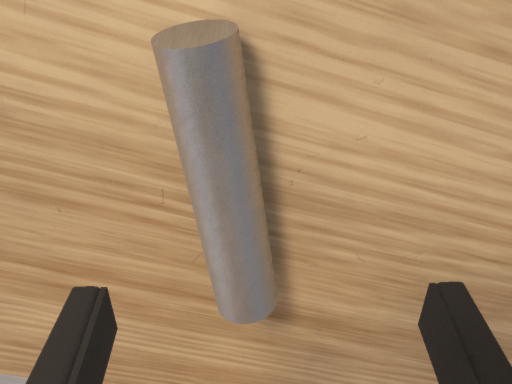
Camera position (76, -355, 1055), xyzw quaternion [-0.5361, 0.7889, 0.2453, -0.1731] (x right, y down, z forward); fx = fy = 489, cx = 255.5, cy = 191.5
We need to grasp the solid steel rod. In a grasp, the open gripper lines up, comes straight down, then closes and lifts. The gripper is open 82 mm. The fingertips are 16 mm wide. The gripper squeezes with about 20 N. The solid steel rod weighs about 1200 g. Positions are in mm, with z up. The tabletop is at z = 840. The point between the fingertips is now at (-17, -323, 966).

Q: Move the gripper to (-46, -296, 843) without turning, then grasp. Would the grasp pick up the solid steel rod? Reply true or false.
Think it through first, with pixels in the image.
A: Open fingertips: (151, 172) and (311, 170)
Their height above the table: 3 mm
Way in: clear.
The fingers overlap it by 33 mm from their tips.
Width at the pads: 37 mm
Once gripped, the pads press on it about 5° from head-on.
Weight: about 1200 g
Center of mass: (225, 191), 2 mm horizontally from the middle of where it's gripped
The pads can hold that.
Answer: true
